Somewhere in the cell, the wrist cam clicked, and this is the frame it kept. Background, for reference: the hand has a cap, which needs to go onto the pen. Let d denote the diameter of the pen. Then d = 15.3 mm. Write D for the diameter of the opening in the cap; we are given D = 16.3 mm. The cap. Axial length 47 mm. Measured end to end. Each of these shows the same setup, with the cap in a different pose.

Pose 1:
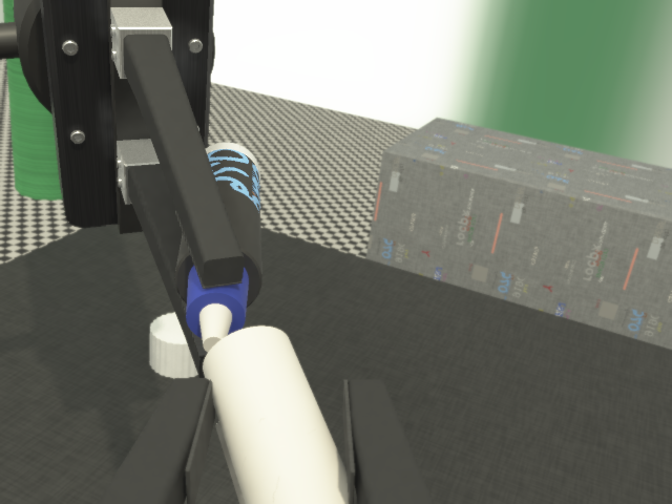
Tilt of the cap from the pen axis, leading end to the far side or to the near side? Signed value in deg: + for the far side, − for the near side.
-15
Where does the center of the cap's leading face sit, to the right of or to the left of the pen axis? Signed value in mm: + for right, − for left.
7.3
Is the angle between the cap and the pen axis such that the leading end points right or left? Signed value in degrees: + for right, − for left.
-18
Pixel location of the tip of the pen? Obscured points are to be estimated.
(213, 345)
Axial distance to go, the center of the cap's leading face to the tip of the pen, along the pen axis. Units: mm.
3.8 mm

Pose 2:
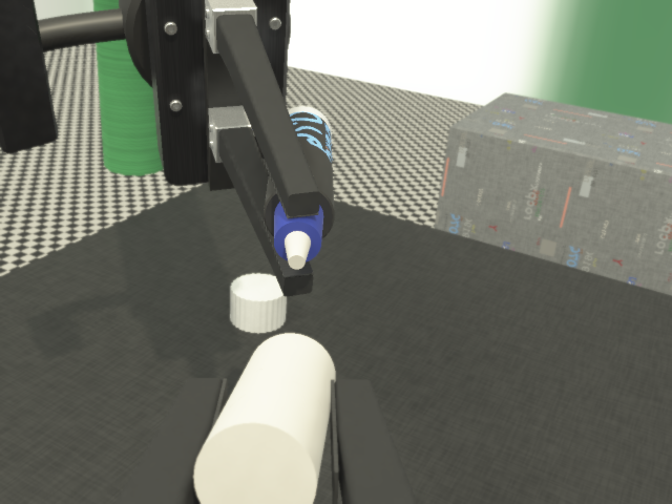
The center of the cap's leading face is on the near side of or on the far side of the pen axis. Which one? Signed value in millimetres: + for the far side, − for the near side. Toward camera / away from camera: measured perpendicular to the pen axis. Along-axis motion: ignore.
2.4
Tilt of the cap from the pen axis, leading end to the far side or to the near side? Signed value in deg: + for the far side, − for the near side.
19
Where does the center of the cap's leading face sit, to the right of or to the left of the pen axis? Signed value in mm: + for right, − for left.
0.2
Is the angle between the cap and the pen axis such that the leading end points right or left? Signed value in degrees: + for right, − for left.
6
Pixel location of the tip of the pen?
(296, 262)
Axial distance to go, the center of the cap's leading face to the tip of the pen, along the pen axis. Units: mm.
45.1 mm

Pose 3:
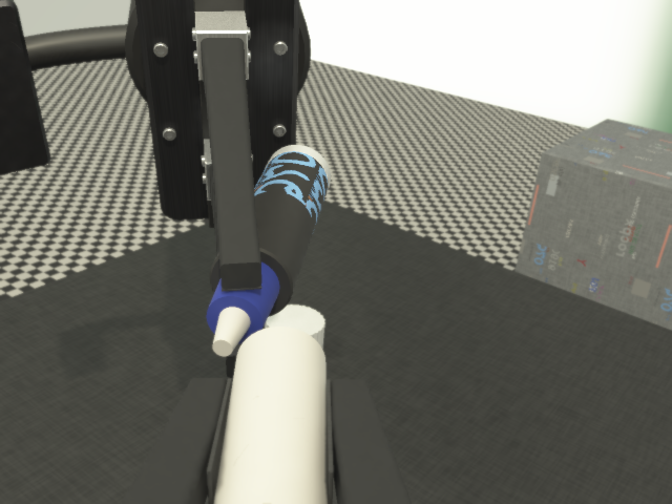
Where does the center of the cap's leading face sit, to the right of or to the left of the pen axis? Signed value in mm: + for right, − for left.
13.4
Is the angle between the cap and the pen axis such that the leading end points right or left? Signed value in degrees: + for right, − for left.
-8
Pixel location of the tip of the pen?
(222, 348)
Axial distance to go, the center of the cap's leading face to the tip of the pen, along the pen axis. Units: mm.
1.6 mm

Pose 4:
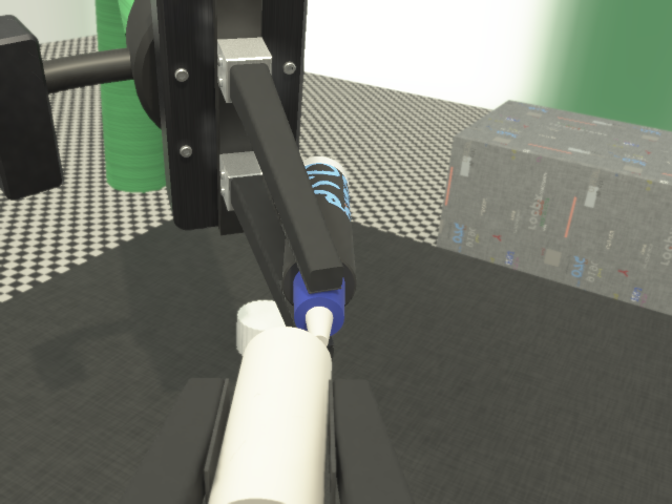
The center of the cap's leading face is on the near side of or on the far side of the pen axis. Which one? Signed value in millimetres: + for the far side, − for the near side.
-13.4
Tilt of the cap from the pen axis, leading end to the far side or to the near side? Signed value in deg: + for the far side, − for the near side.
1
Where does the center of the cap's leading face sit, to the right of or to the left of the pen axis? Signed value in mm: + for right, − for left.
-7.5
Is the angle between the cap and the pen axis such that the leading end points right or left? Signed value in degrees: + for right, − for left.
3
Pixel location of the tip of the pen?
(319, 342)
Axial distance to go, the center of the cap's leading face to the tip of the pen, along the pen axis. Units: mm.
25.2 mm

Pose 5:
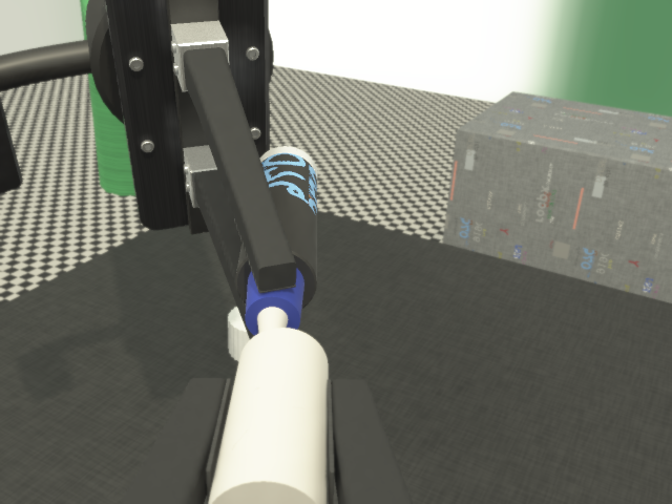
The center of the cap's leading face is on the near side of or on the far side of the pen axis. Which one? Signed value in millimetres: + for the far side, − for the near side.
-3.3
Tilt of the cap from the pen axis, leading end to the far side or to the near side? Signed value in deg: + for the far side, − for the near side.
6
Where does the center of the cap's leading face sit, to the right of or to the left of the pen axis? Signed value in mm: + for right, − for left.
3.5
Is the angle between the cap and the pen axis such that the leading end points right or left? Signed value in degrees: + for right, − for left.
2
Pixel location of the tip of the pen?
(270, 346)
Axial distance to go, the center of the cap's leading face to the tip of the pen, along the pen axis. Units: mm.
10.7 mm

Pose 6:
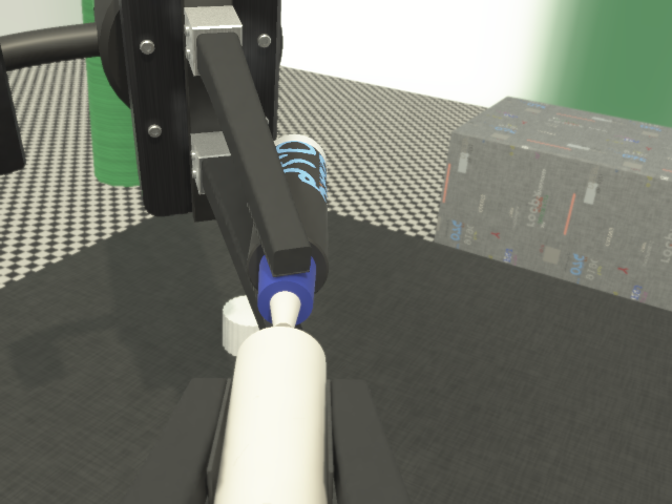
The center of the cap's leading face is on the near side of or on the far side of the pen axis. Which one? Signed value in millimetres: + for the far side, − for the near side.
0.0
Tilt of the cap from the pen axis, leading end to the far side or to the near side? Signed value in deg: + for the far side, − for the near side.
0
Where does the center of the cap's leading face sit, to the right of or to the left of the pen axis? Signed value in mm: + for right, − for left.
0.0
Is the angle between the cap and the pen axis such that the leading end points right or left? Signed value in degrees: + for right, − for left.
0
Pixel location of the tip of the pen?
(283, 330)
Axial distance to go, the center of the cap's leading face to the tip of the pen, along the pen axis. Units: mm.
11.6 mm

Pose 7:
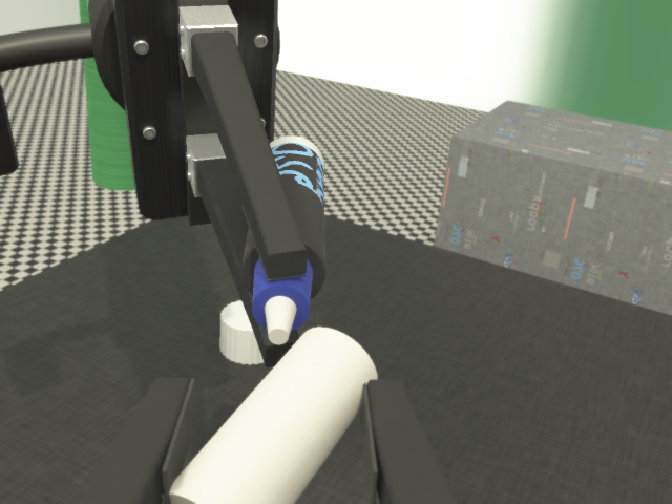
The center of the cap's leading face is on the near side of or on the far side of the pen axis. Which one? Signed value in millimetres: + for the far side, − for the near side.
0.4
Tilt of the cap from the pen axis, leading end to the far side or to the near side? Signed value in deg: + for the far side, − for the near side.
-9
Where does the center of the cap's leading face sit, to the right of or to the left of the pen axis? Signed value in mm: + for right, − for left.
13.5
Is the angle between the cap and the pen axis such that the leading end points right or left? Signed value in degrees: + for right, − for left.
31
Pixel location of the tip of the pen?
(278, 336)
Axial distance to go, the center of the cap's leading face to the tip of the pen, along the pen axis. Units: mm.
8.6 mm
